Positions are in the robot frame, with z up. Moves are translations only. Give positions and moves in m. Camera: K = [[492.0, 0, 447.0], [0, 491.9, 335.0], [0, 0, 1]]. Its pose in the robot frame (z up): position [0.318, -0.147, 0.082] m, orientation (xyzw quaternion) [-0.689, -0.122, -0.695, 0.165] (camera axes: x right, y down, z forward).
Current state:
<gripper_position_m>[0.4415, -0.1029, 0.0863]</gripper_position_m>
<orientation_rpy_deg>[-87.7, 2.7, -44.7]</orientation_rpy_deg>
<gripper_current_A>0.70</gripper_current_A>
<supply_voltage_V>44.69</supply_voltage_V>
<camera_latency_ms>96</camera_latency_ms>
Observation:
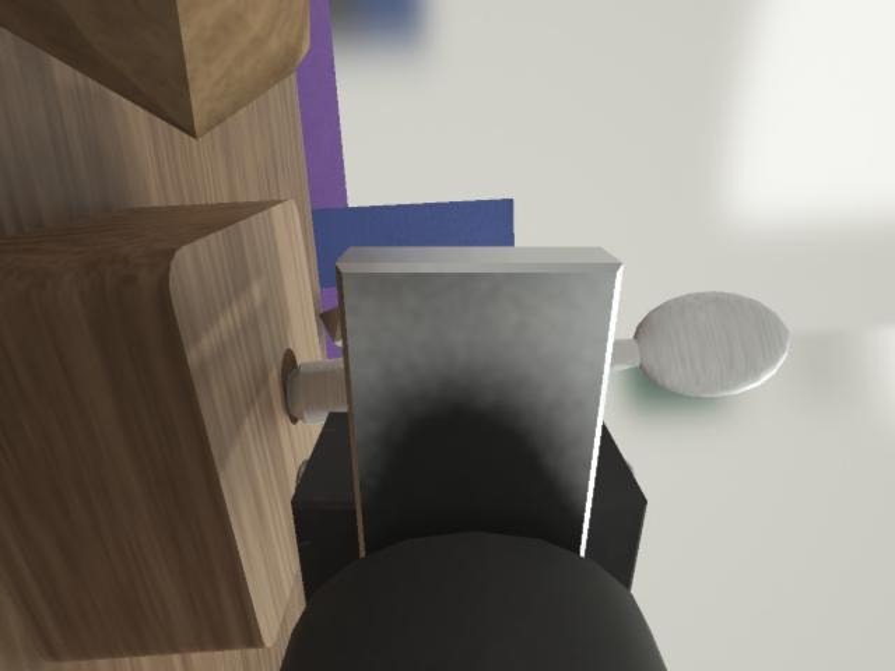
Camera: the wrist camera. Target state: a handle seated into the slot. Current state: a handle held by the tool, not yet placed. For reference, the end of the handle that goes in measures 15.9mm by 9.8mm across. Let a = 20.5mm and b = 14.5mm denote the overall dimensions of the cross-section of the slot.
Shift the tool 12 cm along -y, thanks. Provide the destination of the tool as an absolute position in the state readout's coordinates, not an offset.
[0.4415, -0.2229, 0.0863]
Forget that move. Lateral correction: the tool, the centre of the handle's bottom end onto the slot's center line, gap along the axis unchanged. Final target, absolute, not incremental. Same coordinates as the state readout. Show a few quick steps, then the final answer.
Now at [0.4415, -0.1029, 0.0863]
Move by [0.0025, 0.0032, 0.0000]
x: 0.4415 + 0.0025 = 0.4440
y: -0.1029 + 0.0032 = -0.0997
z: 0.0863 + 0.0000 = 0.0863
=> [0.4440, -0.0997, 0.0863]
